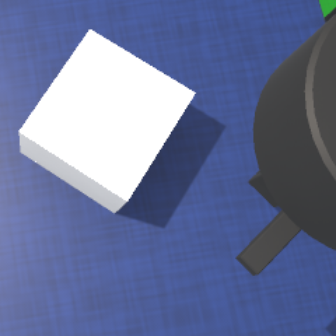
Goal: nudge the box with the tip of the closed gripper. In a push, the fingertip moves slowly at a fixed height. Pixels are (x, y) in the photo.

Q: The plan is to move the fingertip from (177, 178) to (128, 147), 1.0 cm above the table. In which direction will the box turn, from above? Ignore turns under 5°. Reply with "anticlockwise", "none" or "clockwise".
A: none
